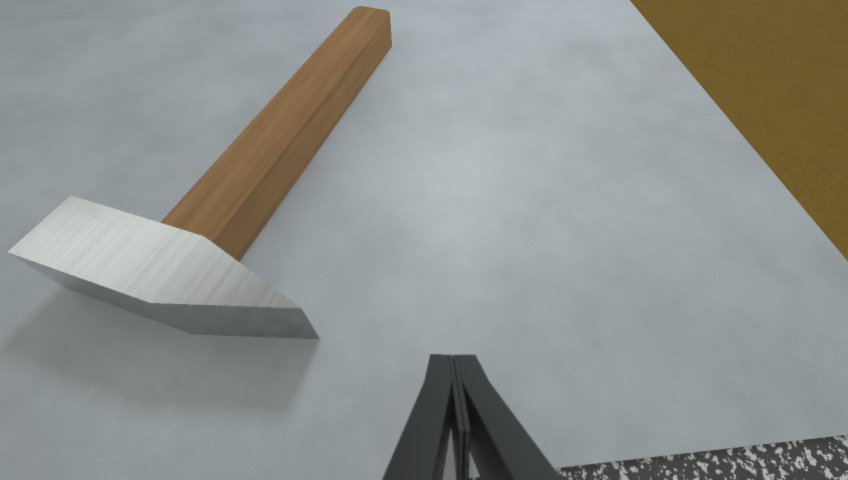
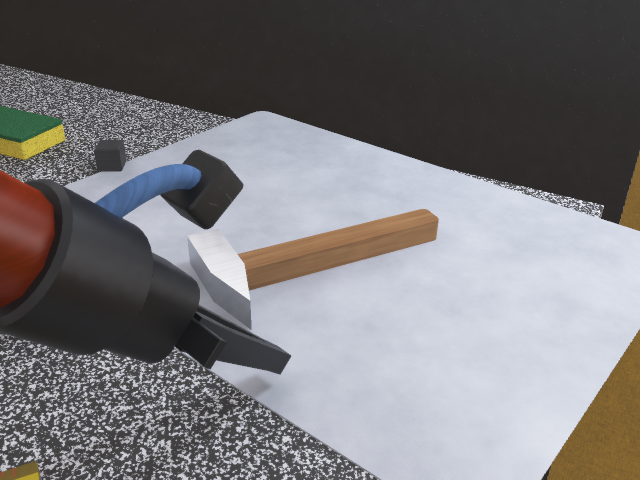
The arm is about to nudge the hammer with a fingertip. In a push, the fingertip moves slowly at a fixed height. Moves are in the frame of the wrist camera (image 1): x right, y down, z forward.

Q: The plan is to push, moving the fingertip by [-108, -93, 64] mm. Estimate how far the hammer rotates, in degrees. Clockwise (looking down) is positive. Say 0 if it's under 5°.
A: -40

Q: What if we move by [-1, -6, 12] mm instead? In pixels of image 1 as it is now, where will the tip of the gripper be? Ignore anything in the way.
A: [446, 347]
